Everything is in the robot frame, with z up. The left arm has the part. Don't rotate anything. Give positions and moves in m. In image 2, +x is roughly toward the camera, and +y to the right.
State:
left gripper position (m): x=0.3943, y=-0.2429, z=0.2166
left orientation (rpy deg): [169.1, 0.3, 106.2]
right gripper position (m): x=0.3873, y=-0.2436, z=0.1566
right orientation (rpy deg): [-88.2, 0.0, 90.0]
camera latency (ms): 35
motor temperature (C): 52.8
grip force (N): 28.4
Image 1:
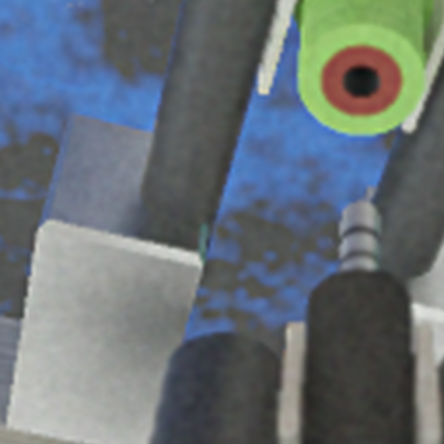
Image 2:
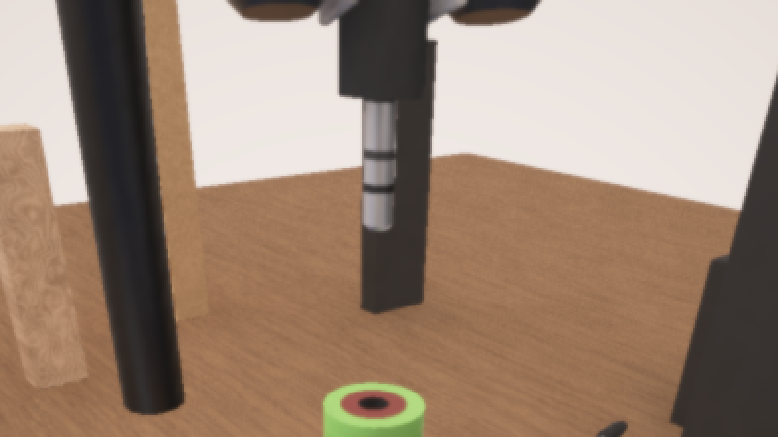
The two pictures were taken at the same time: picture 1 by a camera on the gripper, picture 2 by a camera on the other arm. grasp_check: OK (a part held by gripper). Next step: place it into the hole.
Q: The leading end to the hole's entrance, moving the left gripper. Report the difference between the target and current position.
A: x=-0.0001, y=-0.0001, z=-0.0230
